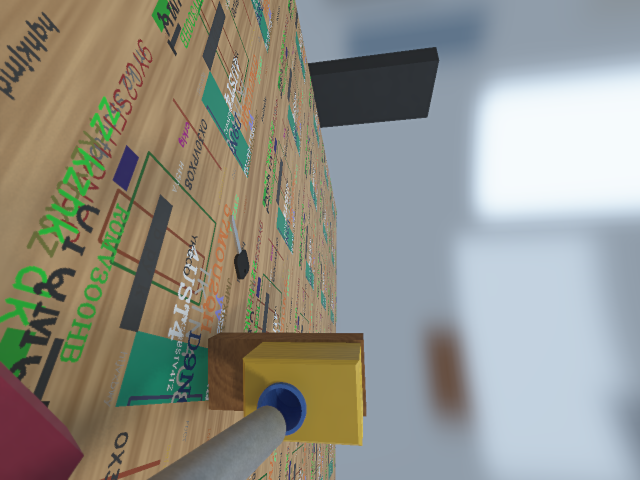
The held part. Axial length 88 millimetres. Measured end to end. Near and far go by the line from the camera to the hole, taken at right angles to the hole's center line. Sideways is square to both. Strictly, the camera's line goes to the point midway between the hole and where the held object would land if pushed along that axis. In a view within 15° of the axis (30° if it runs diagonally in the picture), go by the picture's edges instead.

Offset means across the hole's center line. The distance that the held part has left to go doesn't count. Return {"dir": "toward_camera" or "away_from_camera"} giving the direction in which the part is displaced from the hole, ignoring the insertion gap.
{"dir": "toward_camera"}

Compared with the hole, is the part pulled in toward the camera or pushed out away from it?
Pulled in

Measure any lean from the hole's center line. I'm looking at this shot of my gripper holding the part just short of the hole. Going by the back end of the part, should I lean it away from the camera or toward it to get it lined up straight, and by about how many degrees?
Away from the camera, 5°

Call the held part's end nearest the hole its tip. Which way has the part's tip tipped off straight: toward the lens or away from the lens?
Away from the lens, by 5°.

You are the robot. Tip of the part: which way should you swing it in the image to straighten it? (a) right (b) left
b
